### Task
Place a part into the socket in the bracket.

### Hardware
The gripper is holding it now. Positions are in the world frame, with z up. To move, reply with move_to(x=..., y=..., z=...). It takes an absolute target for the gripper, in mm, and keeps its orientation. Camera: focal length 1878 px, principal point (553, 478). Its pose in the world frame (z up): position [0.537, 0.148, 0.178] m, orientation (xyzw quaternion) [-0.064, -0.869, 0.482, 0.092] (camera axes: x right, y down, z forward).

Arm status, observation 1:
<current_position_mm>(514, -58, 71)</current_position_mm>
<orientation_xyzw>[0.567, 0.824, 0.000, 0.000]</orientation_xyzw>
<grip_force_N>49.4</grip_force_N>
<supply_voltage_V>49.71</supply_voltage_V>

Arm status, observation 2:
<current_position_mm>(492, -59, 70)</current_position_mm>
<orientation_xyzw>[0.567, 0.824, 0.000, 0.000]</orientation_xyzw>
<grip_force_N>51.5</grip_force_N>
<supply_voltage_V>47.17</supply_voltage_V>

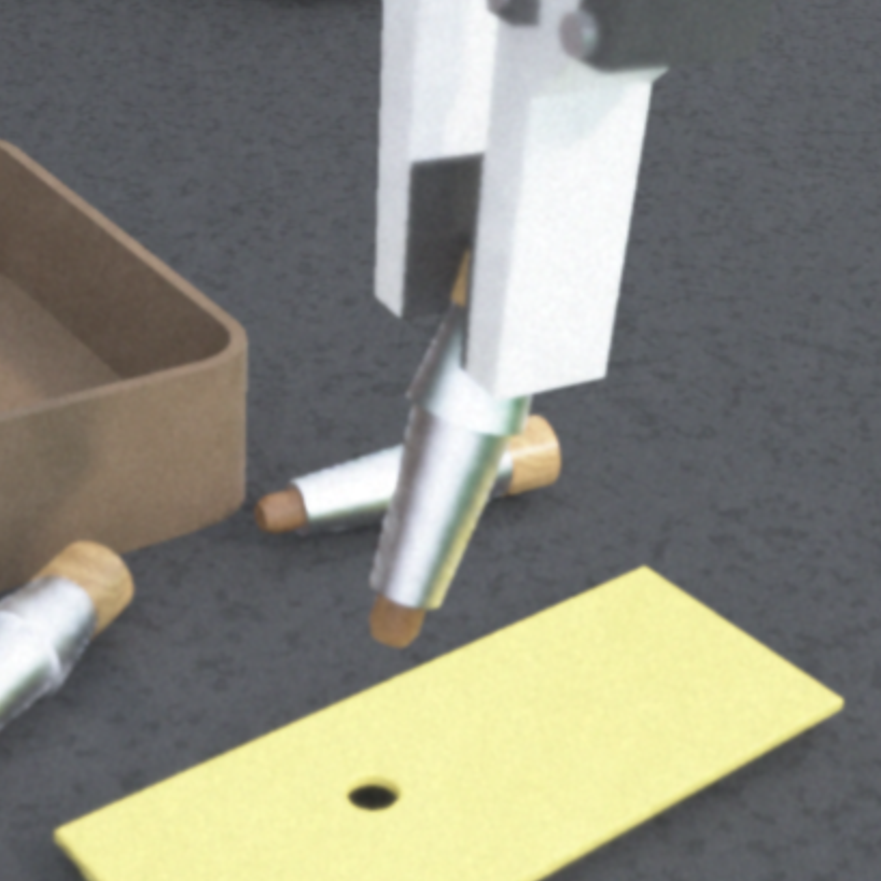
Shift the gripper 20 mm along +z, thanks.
move_to(x=492, y=-59, z=90)
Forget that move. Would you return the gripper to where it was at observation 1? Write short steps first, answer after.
Now at (492, -59, 70)
Move by (22, 1, 1)
x: 492 + 22 = 514
y: -59 + 1 = -58
z: 70 + 1 = 71
Final answer: move_to(x=514, y=-58, z=71)
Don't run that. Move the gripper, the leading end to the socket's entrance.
move_to(x=493, y=-57, z=45)
